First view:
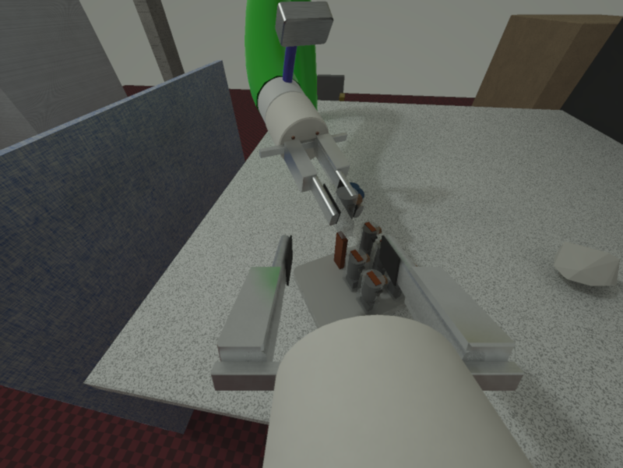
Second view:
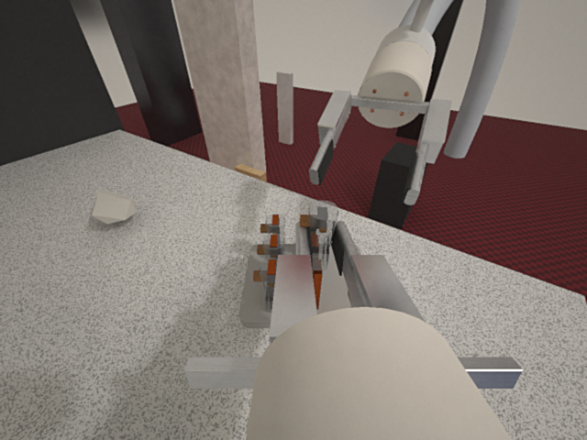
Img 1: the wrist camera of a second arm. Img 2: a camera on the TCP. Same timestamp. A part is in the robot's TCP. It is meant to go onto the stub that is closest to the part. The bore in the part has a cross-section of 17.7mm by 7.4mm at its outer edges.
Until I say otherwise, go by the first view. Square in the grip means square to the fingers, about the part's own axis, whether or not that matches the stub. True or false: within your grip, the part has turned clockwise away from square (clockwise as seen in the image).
True
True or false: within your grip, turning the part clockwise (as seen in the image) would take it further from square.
True
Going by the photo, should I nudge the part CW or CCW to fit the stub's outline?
Nudge it 4° CCW.
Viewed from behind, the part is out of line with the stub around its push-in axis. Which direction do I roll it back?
Counterclockwise
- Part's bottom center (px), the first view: (342, 230)
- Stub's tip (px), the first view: (342, 236)
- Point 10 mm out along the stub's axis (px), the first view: (342, 230)
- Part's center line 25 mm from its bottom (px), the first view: (344, 215)
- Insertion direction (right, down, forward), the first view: [0.01, 0.71, 0.71]
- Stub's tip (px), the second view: (317, 266)
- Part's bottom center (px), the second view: (318, 259)
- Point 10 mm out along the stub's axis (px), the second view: (318, 259)
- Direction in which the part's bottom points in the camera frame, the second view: [-0.01, 0.77, 0.64]
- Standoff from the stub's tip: 9.3 mm
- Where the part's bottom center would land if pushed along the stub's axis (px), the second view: (317, 266)
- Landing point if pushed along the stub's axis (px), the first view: (342, 236)
